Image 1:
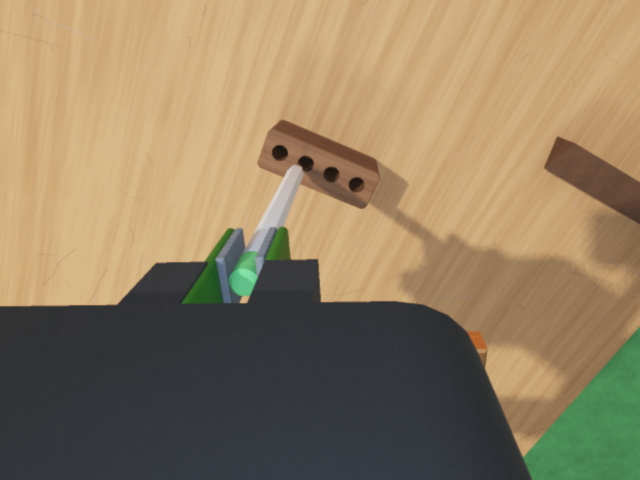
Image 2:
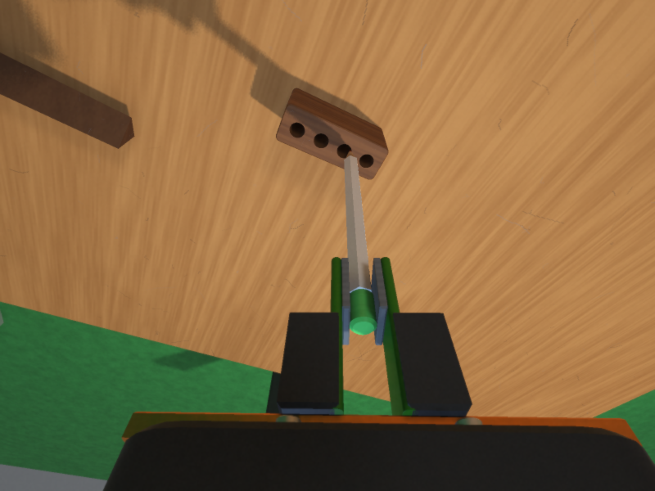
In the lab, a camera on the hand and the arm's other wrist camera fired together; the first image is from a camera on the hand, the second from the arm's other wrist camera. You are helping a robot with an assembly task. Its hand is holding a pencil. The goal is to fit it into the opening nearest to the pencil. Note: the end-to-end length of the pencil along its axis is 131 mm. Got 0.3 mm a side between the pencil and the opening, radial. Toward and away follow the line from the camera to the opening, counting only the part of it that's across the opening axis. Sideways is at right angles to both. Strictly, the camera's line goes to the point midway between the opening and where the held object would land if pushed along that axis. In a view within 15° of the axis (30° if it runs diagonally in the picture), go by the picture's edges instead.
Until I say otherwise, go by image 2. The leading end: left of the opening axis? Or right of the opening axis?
right

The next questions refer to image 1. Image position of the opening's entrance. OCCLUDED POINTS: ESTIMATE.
[305, 163]

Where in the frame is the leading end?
[299, 164]

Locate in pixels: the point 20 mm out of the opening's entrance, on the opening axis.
[301, 173]

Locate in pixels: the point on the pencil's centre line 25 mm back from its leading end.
[293, 176]

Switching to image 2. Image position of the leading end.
[350, 150]

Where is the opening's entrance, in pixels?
[344, 151]

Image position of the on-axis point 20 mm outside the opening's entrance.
[344, 165]

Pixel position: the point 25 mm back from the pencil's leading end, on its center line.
[351, 169]

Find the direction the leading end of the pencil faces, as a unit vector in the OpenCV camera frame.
[0.02, -0.63, 0.78]

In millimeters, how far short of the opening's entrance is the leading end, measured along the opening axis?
0.2 mm

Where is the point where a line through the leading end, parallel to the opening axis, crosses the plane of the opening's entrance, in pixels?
[350, 150]

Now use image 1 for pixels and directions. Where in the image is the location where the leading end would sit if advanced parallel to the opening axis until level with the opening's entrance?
[299, 164]
